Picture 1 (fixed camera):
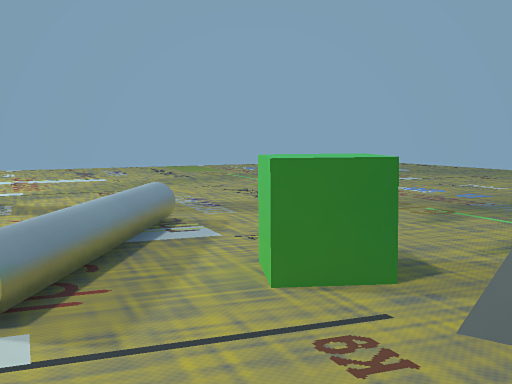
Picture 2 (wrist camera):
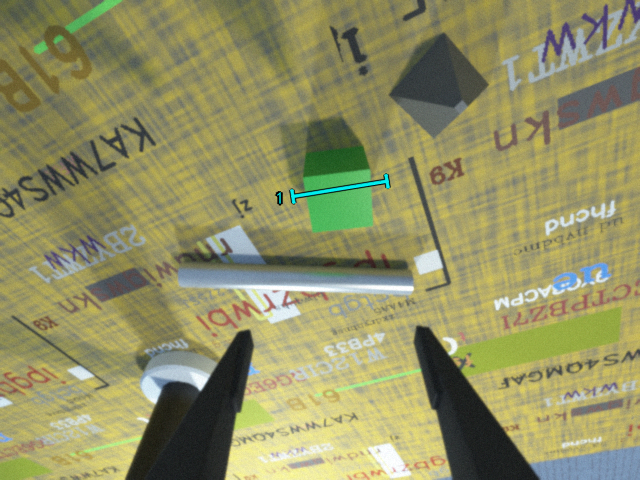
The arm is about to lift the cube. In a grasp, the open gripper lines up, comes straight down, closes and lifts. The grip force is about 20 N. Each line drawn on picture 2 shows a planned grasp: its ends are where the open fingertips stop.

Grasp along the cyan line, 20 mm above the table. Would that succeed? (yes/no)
yes
